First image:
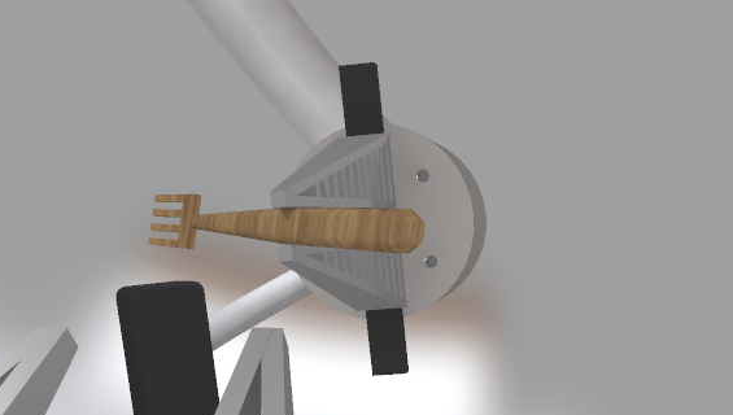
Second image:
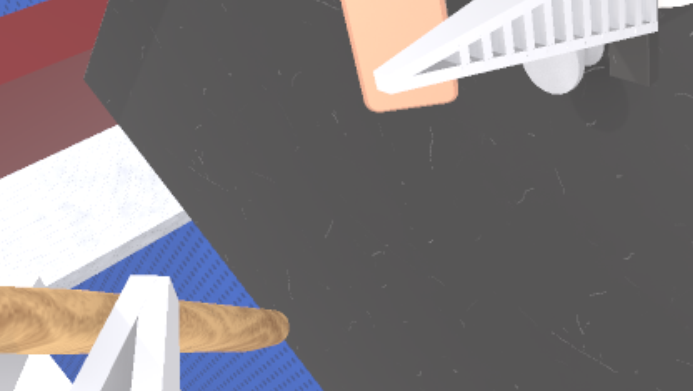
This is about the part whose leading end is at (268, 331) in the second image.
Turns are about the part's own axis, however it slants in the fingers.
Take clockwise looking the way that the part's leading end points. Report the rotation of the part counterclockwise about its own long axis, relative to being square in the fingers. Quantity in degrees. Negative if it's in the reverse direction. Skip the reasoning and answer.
14
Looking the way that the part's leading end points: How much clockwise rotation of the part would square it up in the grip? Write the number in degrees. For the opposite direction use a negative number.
14
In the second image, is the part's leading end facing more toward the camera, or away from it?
away
